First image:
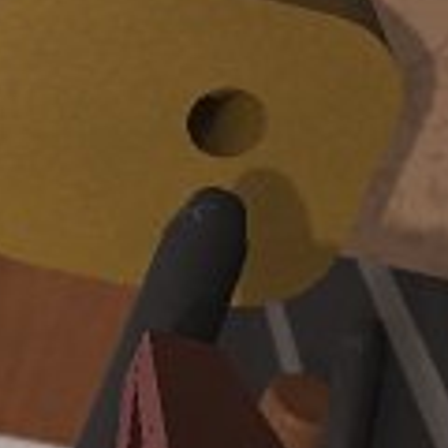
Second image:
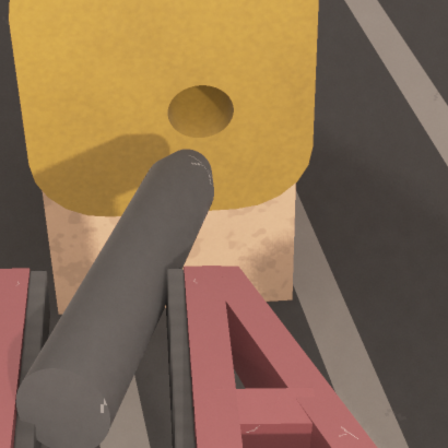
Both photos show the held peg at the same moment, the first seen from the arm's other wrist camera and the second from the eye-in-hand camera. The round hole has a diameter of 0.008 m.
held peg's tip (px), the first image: [219, 207]
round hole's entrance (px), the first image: [227, 123]
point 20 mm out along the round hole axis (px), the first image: [246, 243]
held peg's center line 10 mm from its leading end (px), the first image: [188, 288]
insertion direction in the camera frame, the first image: [-0.03, -0.53, 0.85]
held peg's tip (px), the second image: [188, 170]
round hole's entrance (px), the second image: [200, 112]
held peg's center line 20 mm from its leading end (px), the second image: [142, 259]
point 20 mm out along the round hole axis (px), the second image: [216, 227]
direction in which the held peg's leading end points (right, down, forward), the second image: [0.28, -0.32, 0.91]
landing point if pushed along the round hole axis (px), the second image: [181, 106]
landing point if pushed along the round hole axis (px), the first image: [210, 140]

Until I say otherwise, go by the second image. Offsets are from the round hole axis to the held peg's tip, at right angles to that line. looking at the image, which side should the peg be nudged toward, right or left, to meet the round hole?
right

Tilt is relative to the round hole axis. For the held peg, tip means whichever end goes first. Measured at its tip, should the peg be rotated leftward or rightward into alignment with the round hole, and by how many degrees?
Leftward, 15°

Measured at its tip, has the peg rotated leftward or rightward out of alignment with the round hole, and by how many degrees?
Rightward, 15°

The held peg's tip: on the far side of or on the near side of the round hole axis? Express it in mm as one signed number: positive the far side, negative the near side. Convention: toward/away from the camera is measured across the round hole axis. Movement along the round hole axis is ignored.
-1.2

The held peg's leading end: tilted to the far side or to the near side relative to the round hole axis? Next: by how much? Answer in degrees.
17° to the far side

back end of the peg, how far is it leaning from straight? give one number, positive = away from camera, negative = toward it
-17°

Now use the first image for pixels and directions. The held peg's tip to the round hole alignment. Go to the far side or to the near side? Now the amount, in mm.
1.6 mm to the near side

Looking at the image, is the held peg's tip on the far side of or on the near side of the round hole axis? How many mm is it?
1.6 mm to the far side
